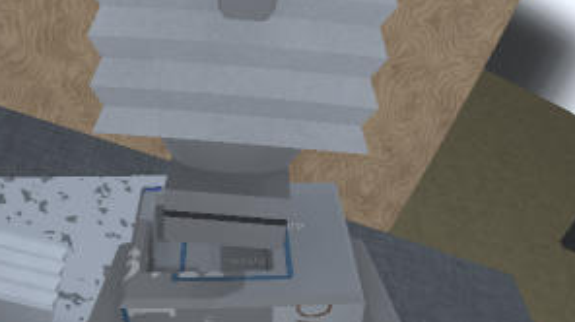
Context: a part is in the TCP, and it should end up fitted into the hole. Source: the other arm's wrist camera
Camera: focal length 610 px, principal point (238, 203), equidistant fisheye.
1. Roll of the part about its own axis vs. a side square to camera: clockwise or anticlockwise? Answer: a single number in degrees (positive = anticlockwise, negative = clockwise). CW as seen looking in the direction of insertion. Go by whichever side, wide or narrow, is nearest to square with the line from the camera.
-1
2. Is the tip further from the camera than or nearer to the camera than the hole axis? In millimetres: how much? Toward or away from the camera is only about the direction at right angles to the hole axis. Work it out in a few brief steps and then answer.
Tip at (226, 211), hole at (207, 229)
Gap along the axis ≈ 7.6 mm
Pushed straight in, it lands at (227, 237)
Its miss has a component of 9.1 px nearer to the camera
Scale that way ≈ 2.65 px/mm
Offset = 9.1 / 2.65 = 3.4 mm
=> Nearer, 3.4 mm
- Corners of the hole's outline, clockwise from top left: (155, 196), (263, 194), (269, 267), (143, 269)
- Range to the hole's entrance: 14.6 cm
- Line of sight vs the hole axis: 52 deg
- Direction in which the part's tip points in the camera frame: [-0.07, 0.81, 0.59]
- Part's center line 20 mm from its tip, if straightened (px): (223, 135)
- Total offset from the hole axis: 5.7 mm
